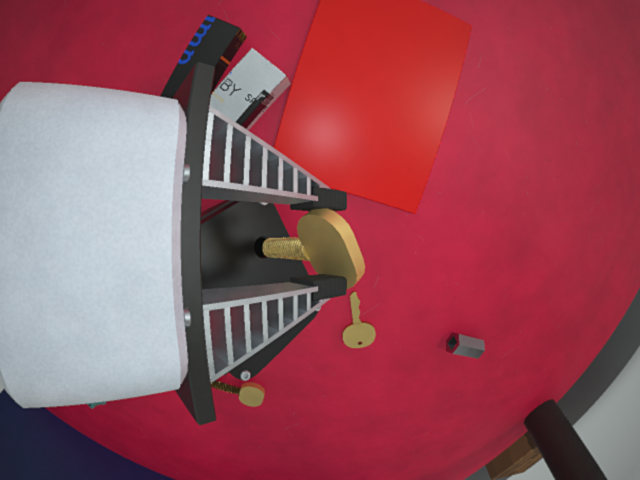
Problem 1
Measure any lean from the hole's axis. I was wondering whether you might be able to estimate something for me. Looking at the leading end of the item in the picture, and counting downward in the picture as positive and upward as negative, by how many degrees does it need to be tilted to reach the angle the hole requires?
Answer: +2°
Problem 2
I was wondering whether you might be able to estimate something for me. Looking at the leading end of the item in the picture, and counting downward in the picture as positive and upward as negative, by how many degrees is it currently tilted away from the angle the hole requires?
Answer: -2°
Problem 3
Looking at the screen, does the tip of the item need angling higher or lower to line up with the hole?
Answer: Lower
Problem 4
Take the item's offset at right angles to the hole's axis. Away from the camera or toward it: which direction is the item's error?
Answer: Toward the camera.
